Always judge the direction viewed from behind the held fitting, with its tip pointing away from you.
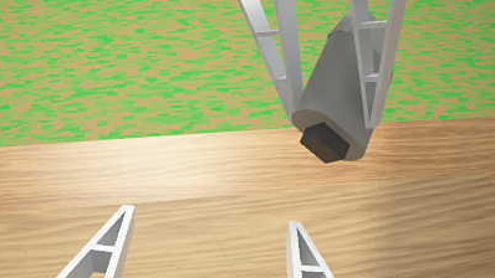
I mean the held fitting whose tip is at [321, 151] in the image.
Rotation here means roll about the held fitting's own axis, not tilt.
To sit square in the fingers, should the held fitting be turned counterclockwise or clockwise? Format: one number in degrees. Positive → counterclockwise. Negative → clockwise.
+23
